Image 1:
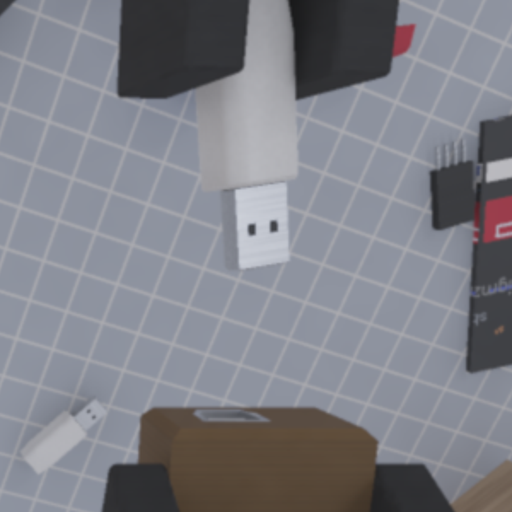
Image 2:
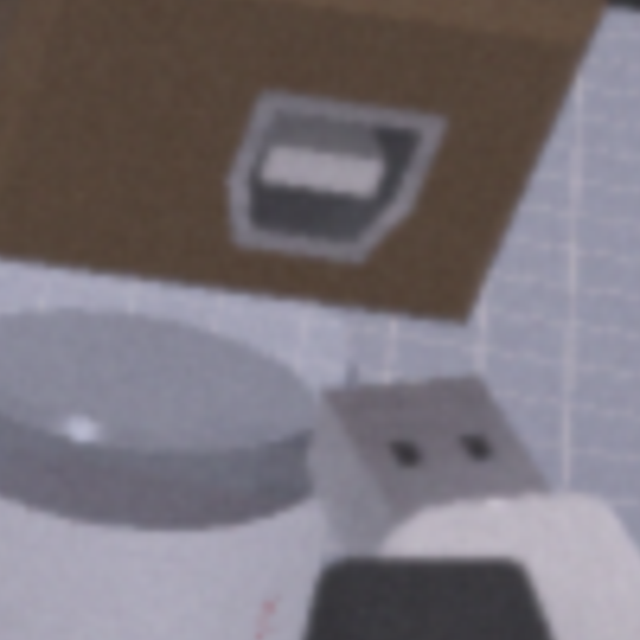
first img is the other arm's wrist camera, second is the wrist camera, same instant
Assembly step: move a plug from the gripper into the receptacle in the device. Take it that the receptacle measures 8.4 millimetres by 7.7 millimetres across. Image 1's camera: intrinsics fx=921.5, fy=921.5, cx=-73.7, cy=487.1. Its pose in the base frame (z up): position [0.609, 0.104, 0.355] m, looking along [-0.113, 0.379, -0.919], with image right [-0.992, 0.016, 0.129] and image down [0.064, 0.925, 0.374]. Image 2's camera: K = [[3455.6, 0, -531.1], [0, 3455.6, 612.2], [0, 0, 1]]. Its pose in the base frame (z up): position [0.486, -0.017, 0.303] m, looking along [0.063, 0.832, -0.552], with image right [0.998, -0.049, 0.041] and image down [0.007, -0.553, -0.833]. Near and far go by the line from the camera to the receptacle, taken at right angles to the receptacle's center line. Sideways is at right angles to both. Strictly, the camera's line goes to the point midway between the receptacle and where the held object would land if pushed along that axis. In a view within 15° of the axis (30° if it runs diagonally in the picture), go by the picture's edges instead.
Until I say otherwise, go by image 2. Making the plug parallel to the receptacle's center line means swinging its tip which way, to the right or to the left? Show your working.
Tip at [384, 438]
10 mm back along its center line: [460, 568]
If it were straight, that would be at [430, 568]
The difference has a component of 28.8 px to the right
At about 22.09 px/mm, that's 28.8 / 22.09 = 1.3 mm
Its rear end leans asin(1.3 / 10) = 7° that way, so its tip points to the left
=> right

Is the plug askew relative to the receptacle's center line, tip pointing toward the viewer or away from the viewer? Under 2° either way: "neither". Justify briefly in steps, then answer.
If it were straight, the plug would be seen about 40° from end-on
It's seen about 45° from end-on
Its rear end leans 45 - 40 = 5° away from the viewer, so its tip points toward the viewer
=> toward

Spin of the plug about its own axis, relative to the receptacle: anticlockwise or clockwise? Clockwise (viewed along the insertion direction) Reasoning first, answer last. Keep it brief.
Across its tip, its midline runs from [306, 445] to [462, 430]
Matched to the receptacle, that would run from [309, 434] to [458, 441]
So it's rolled about 9° anticlockwise
=> anticlockwise

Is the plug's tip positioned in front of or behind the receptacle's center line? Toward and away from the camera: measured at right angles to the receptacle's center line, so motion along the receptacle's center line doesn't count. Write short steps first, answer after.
Image 2: tip at [384, 438], receptacle at [325, 179]
Image 1: tip at [252, 266], receptacle at [227, 415]
Let g be the gap along the axis, d the offset away from image 2's camera, and s the offset to the right in image 2
s ≈ -1.5 mm
In image 2 it looks 12.9 mm out along the axis: 0.59 g + 0.81 d + 0.01 s = 12.9
In image 1 it looks 23.2 mm out along the axis: 0.98 g + 0.11 d - 0.14 s = 23.2
Solving: g = 23.6 mm, d = -1.2 mm
=> in front
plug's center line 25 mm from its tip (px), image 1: [244, 93]
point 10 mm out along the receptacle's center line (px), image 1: [232, 353]
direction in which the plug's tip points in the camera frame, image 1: [0.15, 0.95, 0.27]
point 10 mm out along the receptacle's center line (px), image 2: [364, 285]
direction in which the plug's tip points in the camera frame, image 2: [-0.16, -0.65, 0.74]
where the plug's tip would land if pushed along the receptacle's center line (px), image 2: [292, 173]
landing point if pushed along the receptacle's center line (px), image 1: [239, 415]
